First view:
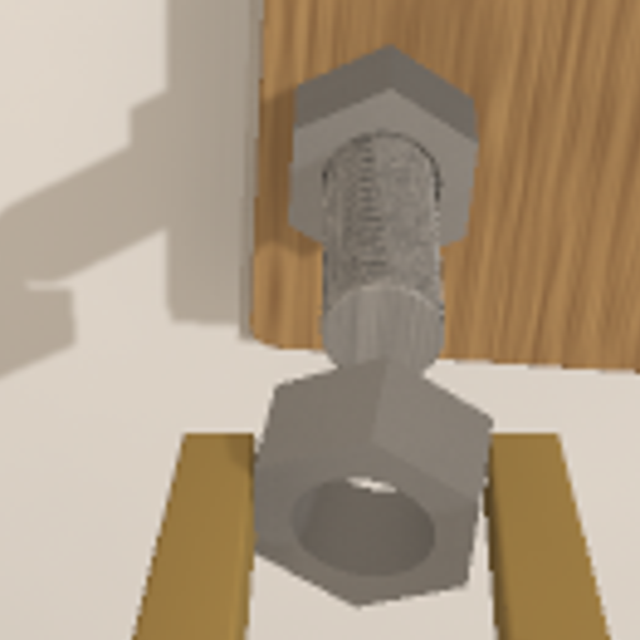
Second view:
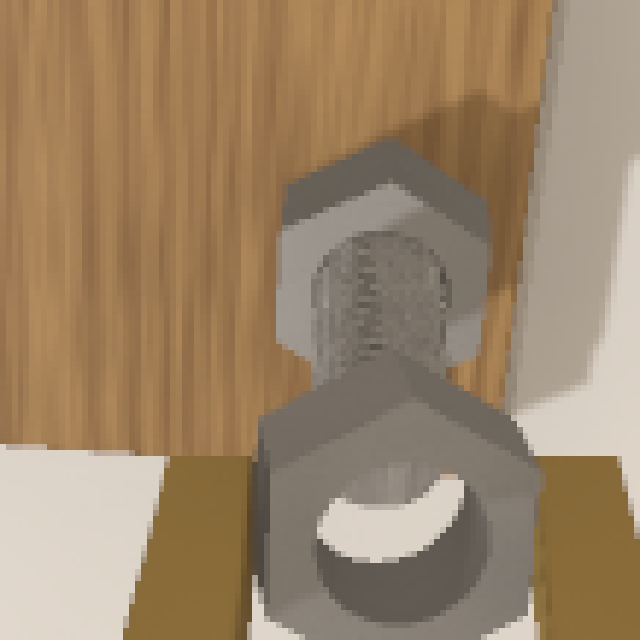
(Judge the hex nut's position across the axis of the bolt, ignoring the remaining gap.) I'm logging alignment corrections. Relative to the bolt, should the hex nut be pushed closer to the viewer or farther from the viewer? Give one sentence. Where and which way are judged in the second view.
It should be pushed farther from the viewer.

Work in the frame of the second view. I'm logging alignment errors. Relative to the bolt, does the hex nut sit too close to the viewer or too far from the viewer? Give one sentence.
It sits too close to the viewer.

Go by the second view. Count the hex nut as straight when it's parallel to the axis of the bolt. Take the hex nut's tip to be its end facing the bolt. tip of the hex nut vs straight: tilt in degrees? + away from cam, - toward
+8°

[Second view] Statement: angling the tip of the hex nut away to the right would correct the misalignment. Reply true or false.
true
